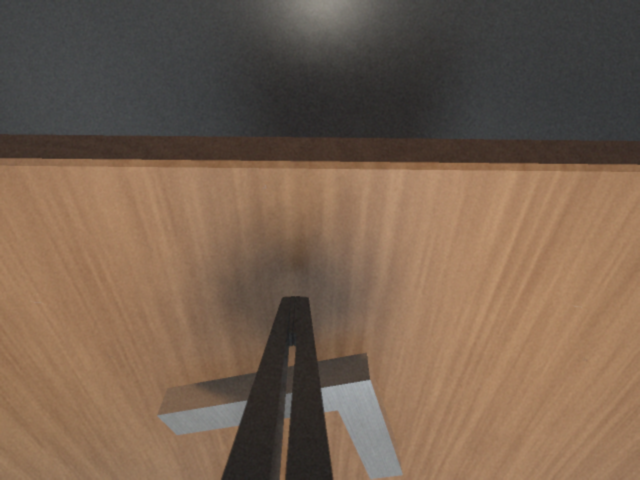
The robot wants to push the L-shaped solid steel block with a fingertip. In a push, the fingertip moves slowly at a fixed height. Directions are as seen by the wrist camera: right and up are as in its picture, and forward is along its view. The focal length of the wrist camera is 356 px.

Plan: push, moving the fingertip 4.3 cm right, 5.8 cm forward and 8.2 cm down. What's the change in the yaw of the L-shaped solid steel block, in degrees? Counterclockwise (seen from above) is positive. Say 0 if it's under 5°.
-35

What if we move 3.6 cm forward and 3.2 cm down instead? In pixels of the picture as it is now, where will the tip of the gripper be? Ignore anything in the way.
(300, 350)

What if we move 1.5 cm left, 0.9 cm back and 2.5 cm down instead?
(255, 368)
